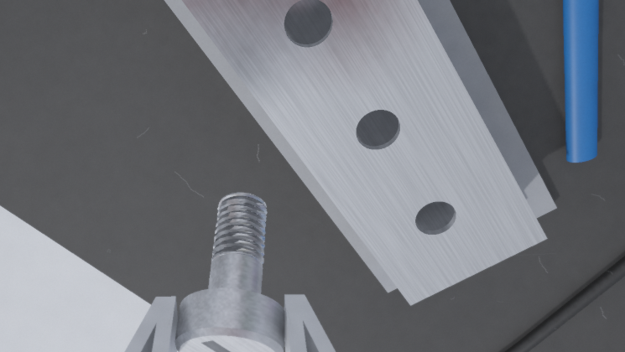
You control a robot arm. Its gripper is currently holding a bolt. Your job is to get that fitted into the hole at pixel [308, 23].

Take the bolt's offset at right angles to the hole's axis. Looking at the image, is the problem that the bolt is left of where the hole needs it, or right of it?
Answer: It's left of it.
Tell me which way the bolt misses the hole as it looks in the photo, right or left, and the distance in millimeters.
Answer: Left, 22 millimeters
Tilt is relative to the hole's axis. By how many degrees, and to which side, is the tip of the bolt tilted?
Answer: 8° to the right
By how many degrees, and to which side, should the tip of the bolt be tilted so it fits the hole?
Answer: 8° to the left
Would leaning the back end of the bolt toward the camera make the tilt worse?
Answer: No
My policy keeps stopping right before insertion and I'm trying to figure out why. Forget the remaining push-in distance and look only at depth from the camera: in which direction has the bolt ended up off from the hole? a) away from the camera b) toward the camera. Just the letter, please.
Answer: a
